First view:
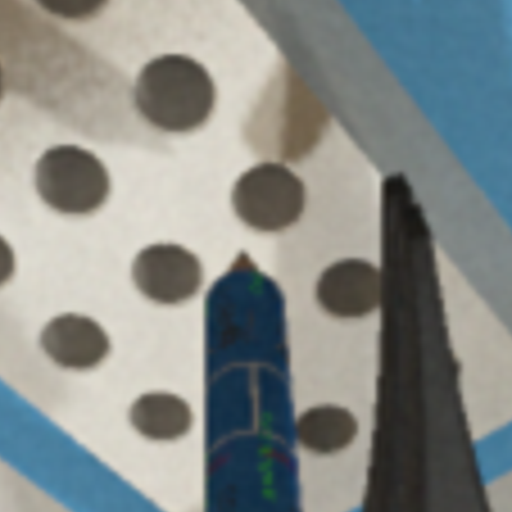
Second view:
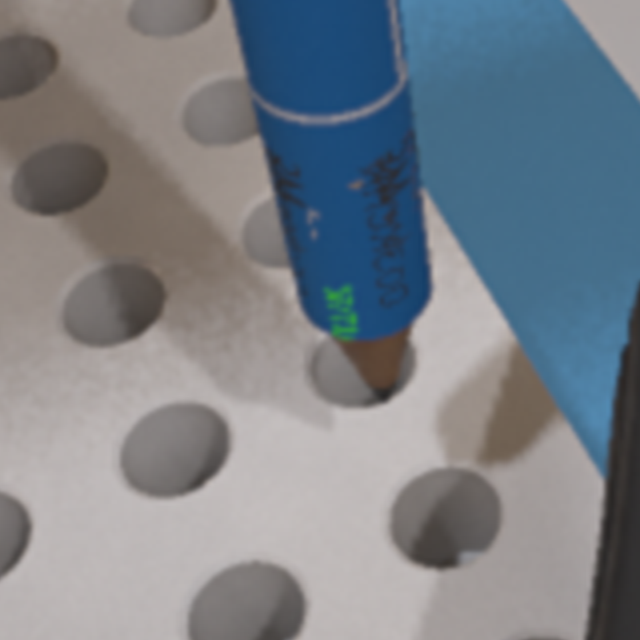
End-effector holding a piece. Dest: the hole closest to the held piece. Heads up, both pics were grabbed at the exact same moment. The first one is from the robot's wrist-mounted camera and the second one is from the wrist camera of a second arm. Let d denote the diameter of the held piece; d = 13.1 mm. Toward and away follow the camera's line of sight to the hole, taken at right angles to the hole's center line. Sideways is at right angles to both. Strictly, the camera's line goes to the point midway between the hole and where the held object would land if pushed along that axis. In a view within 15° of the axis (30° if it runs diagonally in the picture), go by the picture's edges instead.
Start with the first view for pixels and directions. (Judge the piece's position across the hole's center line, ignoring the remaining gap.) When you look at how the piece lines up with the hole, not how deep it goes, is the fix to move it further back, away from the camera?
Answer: Yes

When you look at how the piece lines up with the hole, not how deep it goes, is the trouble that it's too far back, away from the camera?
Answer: No

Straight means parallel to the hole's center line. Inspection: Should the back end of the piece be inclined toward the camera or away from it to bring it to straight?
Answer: The back end should be inclined 7° away from the camera.

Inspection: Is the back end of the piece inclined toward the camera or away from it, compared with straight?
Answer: The back end is inclined 7° toward the camera.

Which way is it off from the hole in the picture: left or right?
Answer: Left

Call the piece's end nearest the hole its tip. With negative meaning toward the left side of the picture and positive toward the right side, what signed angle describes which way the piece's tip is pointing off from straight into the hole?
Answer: -2°
